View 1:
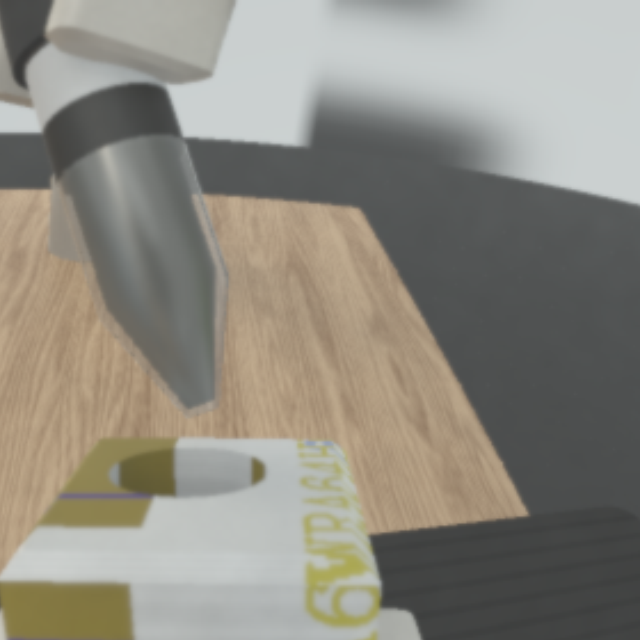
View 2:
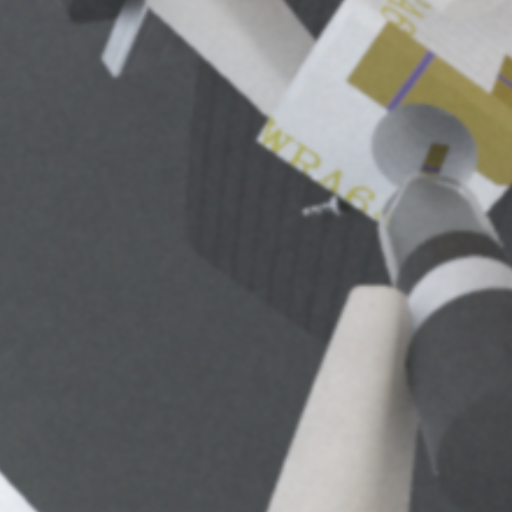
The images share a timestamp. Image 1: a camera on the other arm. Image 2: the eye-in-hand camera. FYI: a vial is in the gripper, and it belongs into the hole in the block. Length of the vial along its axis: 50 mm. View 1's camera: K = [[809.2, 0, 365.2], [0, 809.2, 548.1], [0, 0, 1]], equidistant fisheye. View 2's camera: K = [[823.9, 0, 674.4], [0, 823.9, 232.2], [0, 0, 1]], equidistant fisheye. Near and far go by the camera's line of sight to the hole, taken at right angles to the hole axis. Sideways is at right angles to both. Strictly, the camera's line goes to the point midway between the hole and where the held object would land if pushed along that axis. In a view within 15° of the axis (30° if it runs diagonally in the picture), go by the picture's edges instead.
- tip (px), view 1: [203, 412]
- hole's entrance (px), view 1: [188, 470]
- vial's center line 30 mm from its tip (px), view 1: [106, 118]
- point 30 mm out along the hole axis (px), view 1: [192, 132]
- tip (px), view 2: [415, 184]
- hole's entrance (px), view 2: [423, 152]
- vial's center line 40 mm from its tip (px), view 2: [493, 374]
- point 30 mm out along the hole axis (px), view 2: [360, 306]
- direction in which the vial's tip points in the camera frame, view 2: [-0.43, -0.46, 0.78]
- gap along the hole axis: 5 mm
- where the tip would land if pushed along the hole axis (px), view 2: [424, 162]
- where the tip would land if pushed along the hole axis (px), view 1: [203, 467]

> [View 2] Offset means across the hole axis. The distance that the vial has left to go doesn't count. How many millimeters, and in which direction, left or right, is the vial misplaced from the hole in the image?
1 mm, right

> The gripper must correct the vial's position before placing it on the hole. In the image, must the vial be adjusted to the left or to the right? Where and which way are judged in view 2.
To the left

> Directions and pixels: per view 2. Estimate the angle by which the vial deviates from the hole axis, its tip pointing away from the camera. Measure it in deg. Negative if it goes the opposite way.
18

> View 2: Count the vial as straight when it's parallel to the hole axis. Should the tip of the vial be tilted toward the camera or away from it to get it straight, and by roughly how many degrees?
Toward the camera, 18°

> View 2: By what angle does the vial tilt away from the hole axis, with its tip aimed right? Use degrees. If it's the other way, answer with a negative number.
-18

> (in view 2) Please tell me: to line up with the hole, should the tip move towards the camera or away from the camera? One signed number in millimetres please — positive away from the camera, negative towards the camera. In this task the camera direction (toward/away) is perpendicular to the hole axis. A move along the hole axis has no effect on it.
-2

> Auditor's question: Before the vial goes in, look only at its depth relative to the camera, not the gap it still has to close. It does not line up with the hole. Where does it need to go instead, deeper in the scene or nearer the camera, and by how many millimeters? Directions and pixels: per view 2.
Nearer the camera, 2 mm
